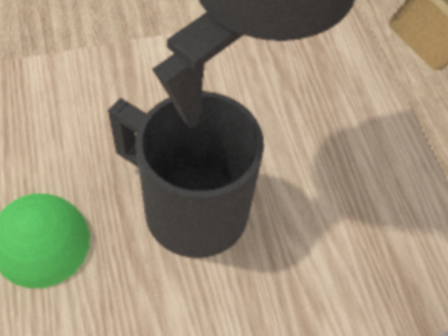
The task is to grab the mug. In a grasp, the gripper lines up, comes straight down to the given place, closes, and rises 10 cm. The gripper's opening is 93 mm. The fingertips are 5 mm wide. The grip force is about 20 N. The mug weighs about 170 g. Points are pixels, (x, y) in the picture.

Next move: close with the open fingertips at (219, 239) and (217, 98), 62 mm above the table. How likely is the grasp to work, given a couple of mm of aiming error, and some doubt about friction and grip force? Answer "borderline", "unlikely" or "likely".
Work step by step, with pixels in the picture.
Way in: clear.
The fingers overlap it by 17 mm from their tips.
Width at the pads: 65 mm
Once gripped, the pads press on it about 20° from head-on.
Weight: about 170 g
Center of mass: (189, 178), 17 mm horizontally from the middle of where it's gripped
The pads can hold that.
Answer: likely
